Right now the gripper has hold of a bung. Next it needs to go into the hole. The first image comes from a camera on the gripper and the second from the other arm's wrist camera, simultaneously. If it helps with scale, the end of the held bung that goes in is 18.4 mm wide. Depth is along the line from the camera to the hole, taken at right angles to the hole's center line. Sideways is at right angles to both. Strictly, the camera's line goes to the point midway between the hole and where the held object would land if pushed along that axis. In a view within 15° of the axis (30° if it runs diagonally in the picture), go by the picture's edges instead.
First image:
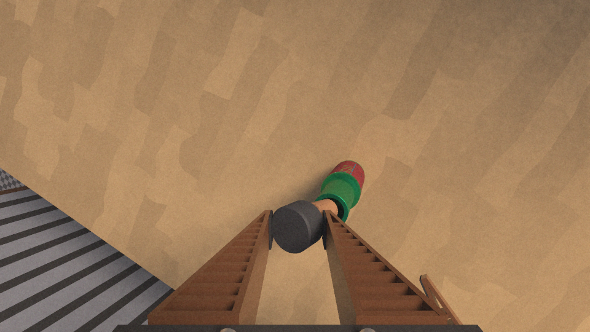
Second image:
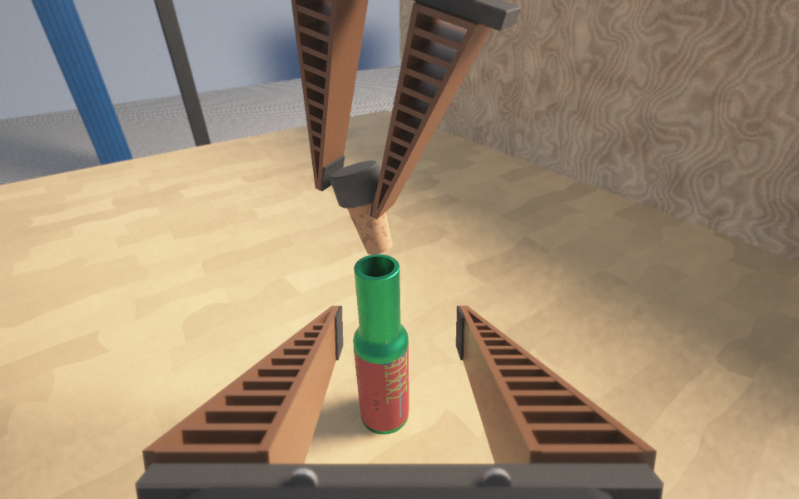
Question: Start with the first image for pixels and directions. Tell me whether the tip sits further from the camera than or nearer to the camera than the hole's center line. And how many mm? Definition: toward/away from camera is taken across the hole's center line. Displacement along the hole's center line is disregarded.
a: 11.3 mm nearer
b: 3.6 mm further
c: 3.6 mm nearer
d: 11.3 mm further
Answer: c
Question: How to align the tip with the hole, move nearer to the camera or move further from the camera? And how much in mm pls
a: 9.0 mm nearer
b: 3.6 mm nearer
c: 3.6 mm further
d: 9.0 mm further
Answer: c
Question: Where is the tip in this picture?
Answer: (327, 209)
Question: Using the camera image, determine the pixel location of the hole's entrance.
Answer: (329, 211)
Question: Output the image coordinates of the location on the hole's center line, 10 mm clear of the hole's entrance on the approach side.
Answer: (327, 215)
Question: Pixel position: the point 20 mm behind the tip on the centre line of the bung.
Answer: (312, 217)
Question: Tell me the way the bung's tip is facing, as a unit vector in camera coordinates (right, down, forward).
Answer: [0.54, -0.13, 0.83]
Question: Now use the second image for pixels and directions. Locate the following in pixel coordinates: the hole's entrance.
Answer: (376, 266)
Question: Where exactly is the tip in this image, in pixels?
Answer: (379, 248)
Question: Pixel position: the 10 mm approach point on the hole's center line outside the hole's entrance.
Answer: (375, 250)
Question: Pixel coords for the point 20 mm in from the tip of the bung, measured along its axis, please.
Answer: (368, 214)
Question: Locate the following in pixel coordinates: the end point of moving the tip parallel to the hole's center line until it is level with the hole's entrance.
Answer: (380, 262)
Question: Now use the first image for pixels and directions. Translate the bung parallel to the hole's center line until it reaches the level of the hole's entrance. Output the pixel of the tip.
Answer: (330, 205)
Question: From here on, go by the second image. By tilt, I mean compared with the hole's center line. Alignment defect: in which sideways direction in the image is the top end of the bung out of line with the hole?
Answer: Left
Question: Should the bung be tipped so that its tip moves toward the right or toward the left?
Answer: Its tip should move toward the left.
